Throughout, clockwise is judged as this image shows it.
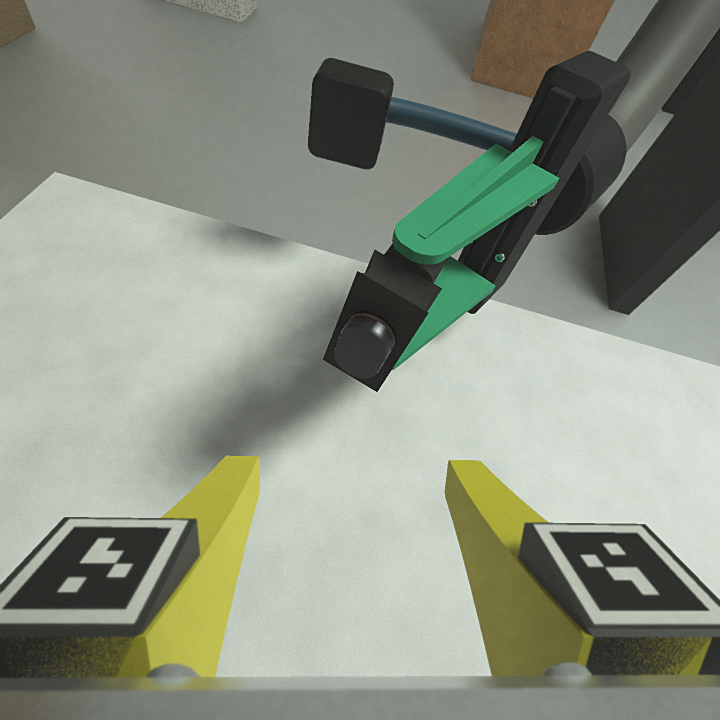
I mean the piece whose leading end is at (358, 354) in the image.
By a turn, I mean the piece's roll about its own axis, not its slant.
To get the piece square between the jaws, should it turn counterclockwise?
Yes
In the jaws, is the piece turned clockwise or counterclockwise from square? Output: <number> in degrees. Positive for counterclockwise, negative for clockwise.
-6.3
